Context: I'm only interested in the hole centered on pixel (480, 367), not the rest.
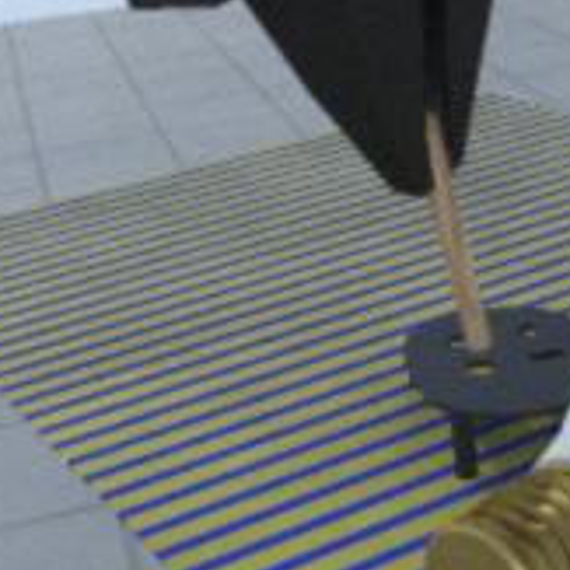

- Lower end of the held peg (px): (480, 344)
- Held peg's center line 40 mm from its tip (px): (435, 172)
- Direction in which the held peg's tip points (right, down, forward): [0.23, 0.80, 0.55]
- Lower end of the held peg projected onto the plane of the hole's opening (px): (483, 380)
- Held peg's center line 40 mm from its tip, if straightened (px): (466, 162)
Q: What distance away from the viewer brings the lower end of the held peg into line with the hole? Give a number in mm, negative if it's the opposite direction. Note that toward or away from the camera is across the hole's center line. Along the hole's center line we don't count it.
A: 7.2
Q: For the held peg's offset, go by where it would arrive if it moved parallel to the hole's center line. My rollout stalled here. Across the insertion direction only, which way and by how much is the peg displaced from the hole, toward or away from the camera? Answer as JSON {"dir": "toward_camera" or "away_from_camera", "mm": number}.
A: {"dir": "toward_camera", "mm": 7.2}
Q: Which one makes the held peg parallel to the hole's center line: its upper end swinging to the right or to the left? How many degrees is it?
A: Right, 8.9°
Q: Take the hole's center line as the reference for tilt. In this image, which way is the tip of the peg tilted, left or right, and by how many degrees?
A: Right, 8.9 degrees
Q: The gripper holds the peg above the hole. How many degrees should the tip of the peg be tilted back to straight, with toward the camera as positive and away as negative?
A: +4.6°
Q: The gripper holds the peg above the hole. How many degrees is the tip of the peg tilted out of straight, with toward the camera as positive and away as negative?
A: -4.6°
